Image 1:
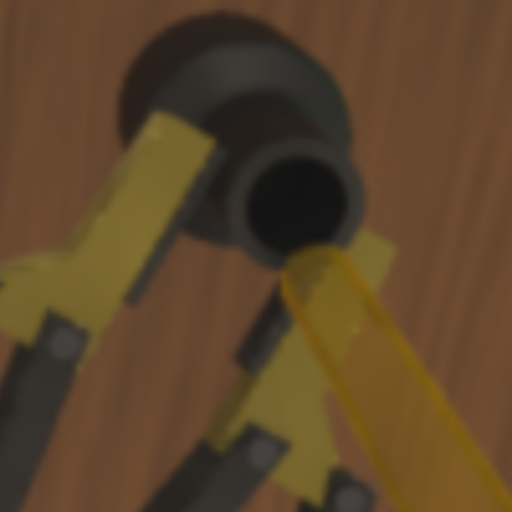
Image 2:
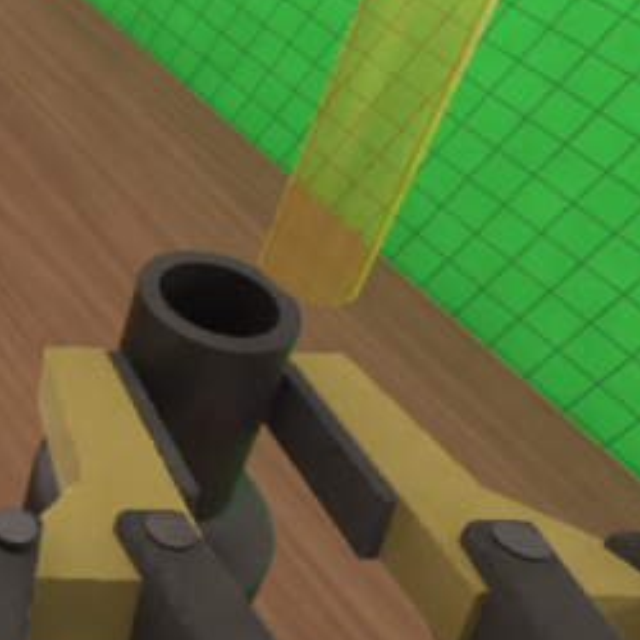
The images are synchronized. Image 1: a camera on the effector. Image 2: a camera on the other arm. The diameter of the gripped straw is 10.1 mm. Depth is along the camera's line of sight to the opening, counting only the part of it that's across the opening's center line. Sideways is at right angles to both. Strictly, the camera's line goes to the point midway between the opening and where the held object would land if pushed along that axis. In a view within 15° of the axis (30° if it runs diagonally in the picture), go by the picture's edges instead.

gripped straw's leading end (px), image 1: (319, 281)
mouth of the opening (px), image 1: (296, 206)
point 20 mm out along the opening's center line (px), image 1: (329, 245)
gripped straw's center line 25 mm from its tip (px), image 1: (358, 346)
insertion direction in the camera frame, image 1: [0.01, -0.35, 0.94]
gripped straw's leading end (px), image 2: (307, 274)
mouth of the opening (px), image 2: (218, 298)
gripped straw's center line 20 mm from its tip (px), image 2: (370, 127)
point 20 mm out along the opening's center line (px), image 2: (264, 163)
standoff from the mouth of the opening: 9.1 mm
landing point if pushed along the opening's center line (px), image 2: (284, 333)
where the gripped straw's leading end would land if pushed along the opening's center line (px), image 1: (304, 262)
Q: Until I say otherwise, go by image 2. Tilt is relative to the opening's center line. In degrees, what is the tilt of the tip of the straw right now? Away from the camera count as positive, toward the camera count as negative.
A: +2.3°
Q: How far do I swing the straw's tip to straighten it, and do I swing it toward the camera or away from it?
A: 2.3°, toward the camera
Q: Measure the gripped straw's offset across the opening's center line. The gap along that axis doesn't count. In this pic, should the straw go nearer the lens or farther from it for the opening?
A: Farther
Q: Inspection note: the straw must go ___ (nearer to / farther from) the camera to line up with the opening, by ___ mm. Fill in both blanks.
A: Farther from, 2.1 mm
